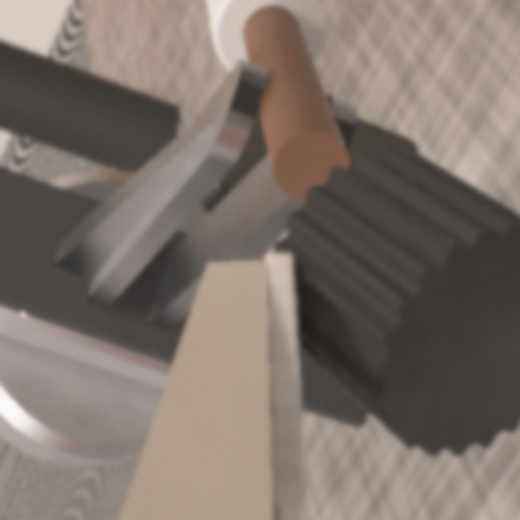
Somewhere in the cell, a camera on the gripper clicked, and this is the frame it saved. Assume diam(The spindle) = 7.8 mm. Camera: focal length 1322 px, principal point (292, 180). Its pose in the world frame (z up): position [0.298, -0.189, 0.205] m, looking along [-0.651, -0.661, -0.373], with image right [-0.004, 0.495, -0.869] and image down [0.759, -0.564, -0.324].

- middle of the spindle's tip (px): (311, 166)
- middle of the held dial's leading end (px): (369, 256)
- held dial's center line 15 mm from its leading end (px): (481, 341)
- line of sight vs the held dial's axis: 42 deg
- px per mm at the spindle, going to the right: 9.9
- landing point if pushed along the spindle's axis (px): (325, 129)
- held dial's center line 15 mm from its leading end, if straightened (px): (402, 352)

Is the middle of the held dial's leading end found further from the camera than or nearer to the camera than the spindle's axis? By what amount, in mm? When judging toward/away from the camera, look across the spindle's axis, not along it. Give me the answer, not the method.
nearer, 3.4 mm

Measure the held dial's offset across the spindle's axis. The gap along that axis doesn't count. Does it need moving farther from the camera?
Yes.

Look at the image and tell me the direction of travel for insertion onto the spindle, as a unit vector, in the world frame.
[-0.90, -0.43, -0.12]

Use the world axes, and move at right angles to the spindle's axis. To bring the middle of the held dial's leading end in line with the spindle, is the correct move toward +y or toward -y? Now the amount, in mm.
-y, 3.8 mm

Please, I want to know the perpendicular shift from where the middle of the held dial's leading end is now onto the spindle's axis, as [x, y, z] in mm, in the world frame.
[1.9, -3.8, -0.6]

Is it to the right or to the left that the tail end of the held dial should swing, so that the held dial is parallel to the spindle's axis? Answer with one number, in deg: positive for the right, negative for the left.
-22

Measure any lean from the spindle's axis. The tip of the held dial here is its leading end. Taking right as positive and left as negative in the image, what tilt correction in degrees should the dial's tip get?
22°

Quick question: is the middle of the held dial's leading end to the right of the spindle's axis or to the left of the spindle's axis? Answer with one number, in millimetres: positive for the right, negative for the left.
2.5

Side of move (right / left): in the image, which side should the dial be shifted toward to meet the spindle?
Left

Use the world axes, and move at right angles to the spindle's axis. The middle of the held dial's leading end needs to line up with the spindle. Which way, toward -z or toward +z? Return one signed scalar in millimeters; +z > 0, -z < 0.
-0.6

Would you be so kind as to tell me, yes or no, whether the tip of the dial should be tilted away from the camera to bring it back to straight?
Yes
